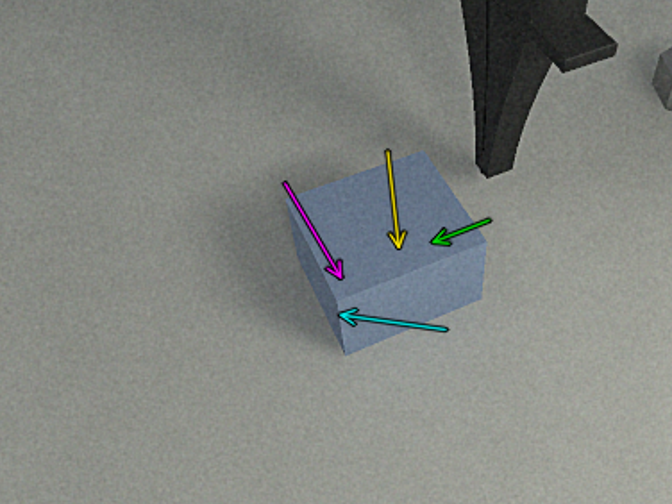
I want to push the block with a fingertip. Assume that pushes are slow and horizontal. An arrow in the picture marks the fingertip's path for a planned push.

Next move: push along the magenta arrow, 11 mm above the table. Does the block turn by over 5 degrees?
Yes
